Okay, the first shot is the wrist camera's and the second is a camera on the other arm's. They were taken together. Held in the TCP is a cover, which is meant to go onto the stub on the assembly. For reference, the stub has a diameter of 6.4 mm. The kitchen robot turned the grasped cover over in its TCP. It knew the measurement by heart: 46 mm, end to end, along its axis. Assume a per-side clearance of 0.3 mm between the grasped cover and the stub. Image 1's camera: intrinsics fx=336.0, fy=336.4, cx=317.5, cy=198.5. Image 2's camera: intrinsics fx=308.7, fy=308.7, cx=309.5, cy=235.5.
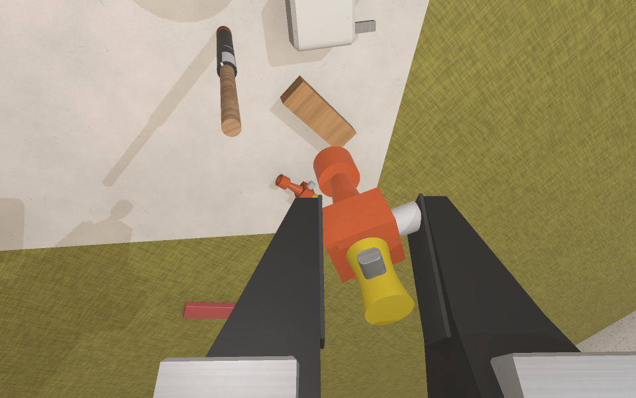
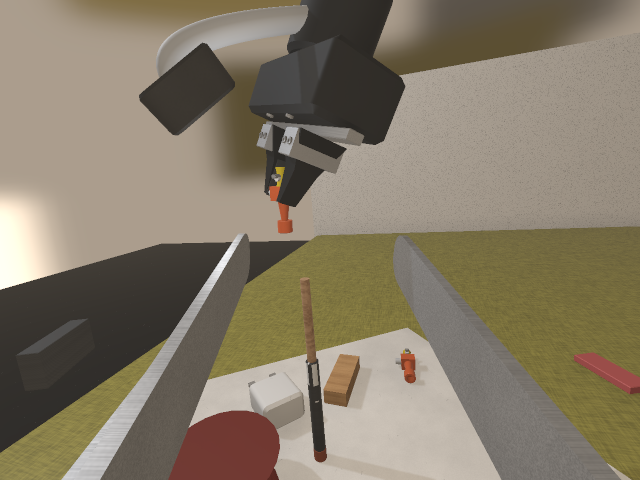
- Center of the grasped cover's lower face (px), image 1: (332, 163)
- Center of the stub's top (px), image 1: (231, 127)
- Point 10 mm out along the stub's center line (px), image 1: (232, 142)
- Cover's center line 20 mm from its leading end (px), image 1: (350, 210)
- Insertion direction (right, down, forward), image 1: [-0.23, -0.60, 0.77]
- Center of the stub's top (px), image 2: (304, 278)
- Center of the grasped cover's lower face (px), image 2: (285, 231)
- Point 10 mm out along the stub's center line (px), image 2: (303, 264)
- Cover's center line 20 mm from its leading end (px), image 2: (283, 204)
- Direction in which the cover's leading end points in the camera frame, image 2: [0.04, 0.97, 0.22]
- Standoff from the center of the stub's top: 29.1 mm
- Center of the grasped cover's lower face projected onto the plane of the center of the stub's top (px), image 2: (289, 270)
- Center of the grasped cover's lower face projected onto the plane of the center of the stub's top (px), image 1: (309, 118)
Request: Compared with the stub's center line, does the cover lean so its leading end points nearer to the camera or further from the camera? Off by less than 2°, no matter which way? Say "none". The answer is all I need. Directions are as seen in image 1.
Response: none
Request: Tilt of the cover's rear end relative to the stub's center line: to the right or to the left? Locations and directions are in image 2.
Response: Right
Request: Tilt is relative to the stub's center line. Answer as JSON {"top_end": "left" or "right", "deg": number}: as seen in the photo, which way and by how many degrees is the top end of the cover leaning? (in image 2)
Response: {"top_end": "right", "deg": 2}
